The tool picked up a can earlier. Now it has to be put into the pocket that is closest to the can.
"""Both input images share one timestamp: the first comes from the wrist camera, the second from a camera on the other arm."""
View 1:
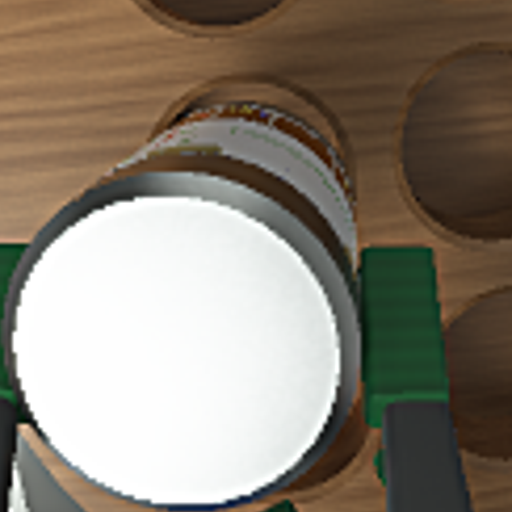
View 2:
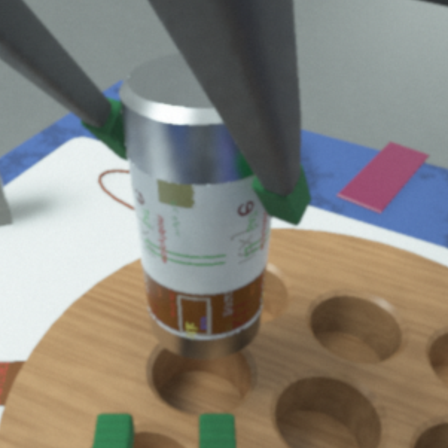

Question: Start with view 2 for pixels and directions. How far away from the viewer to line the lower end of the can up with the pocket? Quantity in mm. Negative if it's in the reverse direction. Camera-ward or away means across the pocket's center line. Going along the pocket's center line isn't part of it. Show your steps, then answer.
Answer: Leading end at x=205, y=321, pocket at x=201, y=369
Gap along the axis ≈ 25.3 mm
Pushed straight in, it lands at x=201, y=369
Its miss has a component of 0.1 px toward the viewer
Scale that way ≈ 2.18 px/mm
Offset = 0.1 / 2.18 = 0.0 mm
Answer: 0.0
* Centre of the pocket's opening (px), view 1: x=248, y=181
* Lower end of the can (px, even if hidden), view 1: x=245, y=207
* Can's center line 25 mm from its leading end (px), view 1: x=228, y=242
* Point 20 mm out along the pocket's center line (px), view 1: x=246, y=201
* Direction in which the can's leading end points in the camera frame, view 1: [0.07, -0.12, 0.99]
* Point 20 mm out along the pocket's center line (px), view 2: x=204, y=332
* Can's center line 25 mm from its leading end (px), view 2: x=204, y=259
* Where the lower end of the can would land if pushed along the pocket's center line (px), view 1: x=248, y=181

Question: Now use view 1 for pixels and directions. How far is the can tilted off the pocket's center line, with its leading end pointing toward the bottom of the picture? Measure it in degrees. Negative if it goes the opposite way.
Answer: 0

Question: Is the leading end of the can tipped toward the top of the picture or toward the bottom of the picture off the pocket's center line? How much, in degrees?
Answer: 0 degrees

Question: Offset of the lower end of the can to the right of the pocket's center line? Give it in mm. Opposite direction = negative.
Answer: 0.0
